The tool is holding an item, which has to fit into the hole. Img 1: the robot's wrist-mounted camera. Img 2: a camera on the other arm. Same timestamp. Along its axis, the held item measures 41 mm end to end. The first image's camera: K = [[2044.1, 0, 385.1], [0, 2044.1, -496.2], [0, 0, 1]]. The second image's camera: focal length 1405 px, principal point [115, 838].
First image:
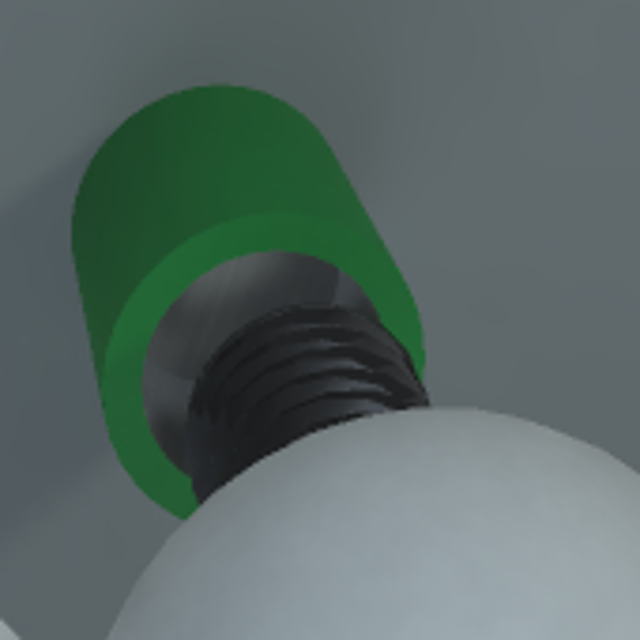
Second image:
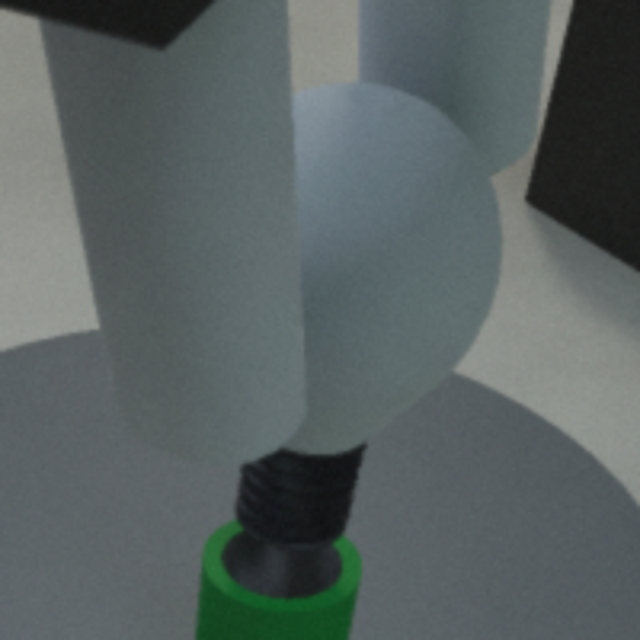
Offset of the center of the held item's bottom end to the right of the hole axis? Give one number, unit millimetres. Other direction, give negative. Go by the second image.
0.3

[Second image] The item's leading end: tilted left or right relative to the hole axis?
Left

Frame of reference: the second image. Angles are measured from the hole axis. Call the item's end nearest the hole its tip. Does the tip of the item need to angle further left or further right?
Further right

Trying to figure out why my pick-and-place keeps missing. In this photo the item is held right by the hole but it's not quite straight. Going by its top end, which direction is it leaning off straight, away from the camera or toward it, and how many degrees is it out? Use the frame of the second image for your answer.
Toward the camera, 2°

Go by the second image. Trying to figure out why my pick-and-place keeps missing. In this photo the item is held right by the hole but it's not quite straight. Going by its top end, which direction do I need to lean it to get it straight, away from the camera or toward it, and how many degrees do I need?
Away from the camera, 2°

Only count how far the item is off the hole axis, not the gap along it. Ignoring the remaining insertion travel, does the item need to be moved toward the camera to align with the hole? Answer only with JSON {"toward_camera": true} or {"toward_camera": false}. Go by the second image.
{"toward_camera": true}

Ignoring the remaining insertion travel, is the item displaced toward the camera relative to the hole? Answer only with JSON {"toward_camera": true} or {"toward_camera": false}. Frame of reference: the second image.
{"toward_camera": false}

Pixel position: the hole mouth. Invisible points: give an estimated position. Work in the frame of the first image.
[266, 373]

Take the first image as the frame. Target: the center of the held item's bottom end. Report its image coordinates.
[301, 412]

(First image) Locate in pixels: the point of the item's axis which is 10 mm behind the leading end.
[342, 532]

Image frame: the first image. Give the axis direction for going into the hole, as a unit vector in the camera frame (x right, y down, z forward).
[-0.23, -0.06, 0.97]

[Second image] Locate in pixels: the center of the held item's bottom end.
[290, 518]

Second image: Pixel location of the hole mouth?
[282, 560]

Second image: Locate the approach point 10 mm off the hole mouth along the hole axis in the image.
[293, 479]

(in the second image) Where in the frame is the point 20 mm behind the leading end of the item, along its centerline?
[324, 341]

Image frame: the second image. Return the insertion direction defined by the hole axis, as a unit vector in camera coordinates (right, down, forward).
[-0.02, 0.66, 0.75]

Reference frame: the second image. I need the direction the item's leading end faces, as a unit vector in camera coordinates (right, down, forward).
[-0.06, 0.63, 0.77]

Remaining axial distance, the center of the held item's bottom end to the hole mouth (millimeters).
4.7 mm

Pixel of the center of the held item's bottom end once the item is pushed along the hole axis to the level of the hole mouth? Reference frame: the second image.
[285, 555]

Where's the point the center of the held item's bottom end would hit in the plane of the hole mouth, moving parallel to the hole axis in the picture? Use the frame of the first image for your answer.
[284, 367]

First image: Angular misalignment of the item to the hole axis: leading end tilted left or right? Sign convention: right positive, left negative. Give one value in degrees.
1

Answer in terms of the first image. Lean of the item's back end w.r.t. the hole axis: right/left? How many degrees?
1° left
